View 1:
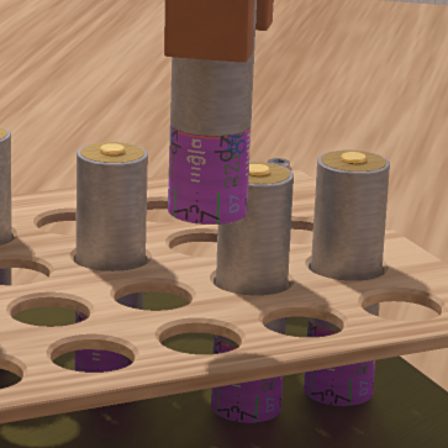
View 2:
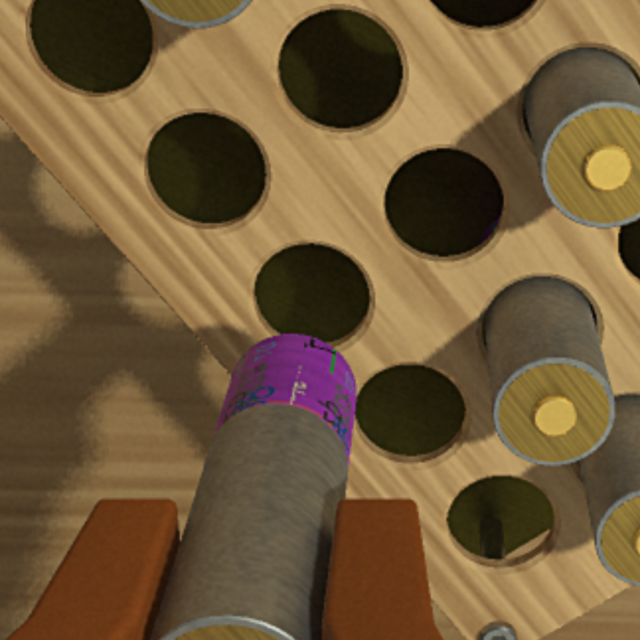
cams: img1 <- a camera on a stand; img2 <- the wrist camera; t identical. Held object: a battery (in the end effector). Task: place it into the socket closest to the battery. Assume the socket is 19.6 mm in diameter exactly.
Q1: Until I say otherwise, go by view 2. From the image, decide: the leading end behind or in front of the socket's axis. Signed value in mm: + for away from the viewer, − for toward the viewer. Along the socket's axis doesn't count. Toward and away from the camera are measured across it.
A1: 0
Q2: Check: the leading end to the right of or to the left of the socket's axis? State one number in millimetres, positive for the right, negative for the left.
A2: 0
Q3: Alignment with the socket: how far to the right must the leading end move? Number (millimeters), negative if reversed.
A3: 0
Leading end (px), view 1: (207, 212)
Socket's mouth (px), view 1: (200, 335)
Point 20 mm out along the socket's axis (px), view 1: (203, 257)
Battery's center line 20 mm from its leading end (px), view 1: (210, 128)
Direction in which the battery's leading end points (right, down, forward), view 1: [-0.01, 0.93, 0.36]
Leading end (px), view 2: (293, 389)
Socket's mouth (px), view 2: (311, 300)
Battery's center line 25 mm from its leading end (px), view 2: (274, 480)
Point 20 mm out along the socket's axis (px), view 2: (299, 352)
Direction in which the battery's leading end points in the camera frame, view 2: [0.00, -0.40, 0.92]
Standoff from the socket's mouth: 31 mm
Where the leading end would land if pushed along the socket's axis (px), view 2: (312, 303)
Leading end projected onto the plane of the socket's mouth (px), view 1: (202, 335)
